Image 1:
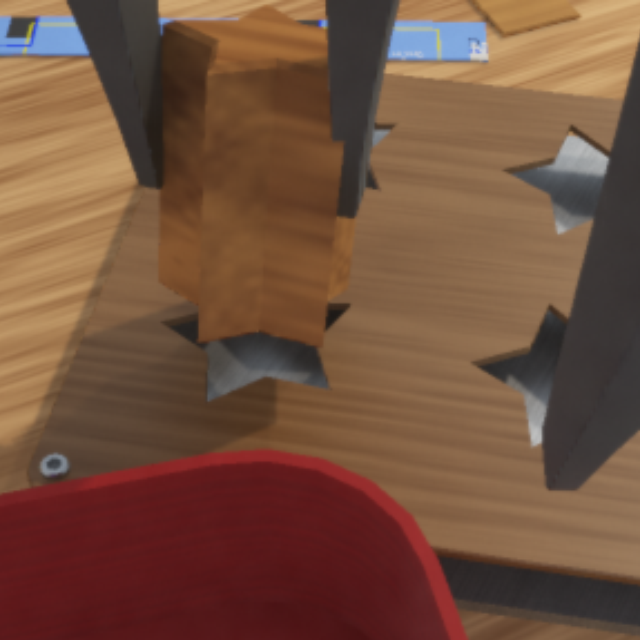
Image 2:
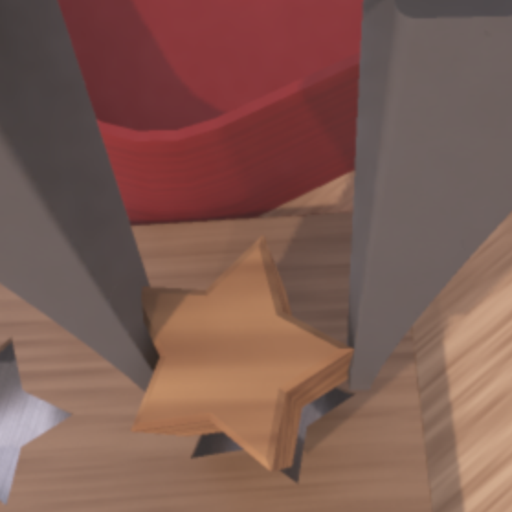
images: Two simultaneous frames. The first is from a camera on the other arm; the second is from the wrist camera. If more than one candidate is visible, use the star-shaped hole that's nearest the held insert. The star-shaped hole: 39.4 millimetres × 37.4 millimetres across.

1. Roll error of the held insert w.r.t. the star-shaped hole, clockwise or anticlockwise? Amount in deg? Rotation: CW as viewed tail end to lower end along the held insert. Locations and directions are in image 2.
Clockwise, 2°
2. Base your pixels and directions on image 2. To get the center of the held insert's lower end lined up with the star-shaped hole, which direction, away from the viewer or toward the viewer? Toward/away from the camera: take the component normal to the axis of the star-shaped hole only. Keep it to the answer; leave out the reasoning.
Toward
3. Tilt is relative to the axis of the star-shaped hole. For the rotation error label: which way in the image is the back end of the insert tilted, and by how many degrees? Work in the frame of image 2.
Left, 5°
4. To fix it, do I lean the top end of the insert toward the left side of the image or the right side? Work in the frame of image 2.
Right side
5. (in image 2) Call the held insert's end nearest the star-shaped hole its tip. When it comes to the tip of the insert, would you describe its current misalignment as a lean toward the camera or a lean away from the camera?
Away
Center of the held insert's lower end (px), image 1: (255, 306)
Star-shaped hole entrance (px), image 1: (260, 335)
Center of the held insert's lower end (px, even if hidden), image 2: (260, 379)
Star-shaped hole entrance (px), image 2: (263, 400)
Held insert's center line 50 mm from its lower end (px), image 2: (229, 354)
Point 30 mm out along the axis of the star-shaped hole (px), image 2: (254, 351)
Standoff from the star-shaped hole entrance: 9.4 mm
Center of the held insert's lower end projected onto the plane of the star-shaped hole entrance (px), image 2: (263, 393)
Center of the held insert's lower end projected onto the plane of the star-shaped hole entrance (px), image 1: (258, 340)
